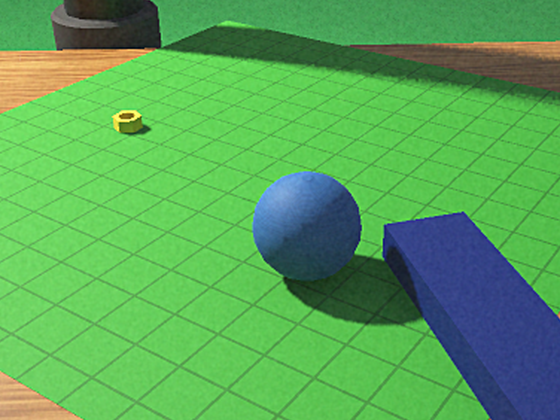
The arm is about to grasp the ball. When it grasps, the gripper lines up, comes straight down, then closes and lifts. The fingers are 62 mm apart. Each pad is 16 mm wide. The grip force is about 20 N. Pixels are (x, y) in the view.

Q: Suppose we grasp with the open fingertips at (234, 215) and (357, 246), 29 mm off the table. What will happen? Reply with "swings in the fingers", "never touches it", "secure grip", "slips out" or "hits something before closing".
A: secure grip
